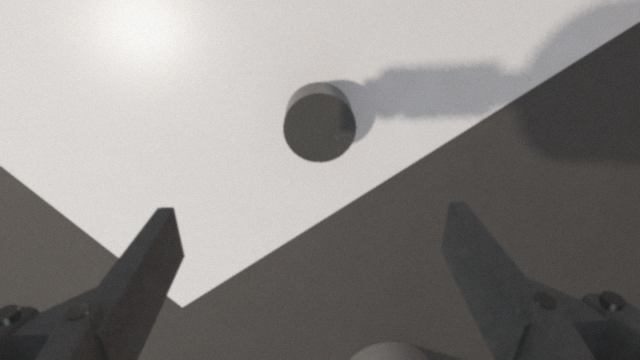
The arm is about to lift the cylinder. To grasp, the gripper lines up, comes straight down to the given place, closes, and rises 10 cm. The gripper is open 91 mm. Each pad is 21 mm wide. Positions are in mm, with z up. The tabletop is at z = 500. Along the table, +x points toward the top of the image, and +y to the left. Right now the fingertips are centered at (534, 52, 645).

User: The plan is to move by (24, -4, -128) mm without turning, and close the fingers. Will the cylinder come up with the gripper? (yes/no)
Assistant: no

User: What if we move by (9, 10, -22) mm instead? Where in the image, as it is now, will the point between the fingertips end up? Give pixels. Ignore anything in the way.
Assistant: (285, 179)

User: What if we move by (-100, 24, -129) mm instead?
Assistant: (281, 238)
